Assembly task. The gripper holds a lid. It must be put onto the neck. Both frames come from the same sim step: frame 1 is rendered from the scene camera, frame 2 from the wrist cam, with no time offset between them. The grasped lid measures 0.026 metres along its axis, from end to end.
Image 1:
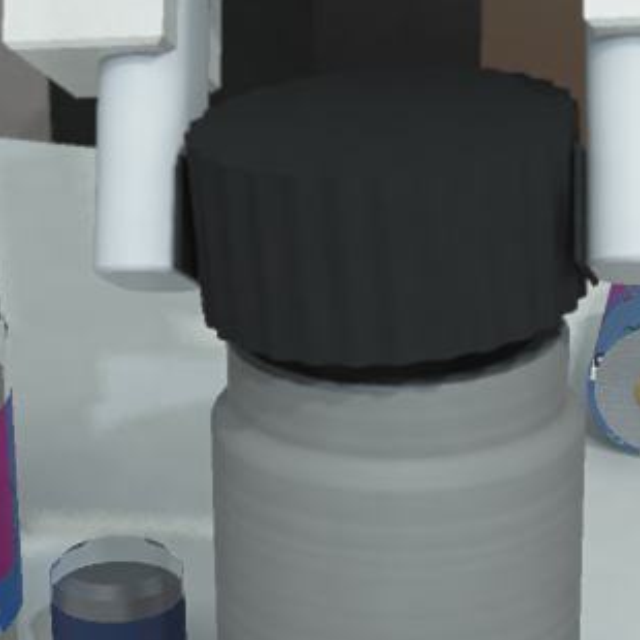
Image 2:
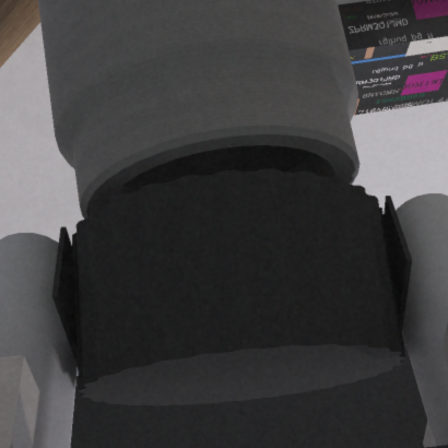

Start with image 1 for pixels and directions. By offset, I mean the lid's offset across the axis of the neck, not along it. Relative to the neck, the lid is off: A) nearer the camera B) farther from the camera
A
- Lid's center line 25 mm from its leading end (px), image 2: (243, 371)
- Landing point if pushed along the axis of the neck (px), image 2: (224, 206)
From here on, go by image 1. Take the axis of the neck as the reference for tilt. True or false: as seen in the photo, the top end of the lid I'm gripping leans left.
True
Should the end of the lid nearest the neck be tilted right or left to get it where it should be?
left
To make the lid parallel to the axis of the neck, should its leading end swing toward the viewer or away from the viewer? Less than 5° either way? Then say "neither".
neither
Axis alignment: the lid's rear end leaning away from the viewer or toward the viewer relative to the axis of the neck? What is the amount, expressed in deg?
Away, 1°
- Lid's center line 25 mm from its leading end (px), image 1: (380, 127)
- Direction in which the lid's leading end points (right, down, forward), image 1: [0.10, 0.94, 0.33]
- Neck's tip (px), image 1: (397, 323)
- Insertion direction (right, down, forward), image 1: [0.02, 0.94, 0.35]
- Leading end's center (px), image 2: (229, 234)
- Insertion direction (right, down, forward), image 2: [-0.18, -0.95, 0.25]
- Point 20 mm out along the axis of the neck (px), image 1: (397, 192)
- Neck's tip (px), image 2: (223, 199)
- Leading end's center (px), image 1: (394, 295)
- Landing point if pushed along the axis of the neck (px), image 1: (394, 331)
